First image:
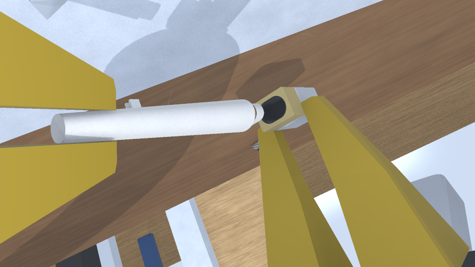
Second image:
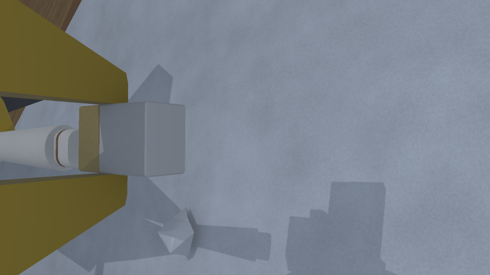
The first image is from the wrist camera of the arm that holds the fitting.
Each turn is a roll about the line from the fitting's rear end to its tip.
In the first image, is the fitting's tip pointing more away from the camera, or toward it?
Away
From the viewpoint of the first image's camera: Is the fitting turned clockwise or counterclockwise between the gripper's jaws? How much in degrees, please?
24 degrees counterclockwise
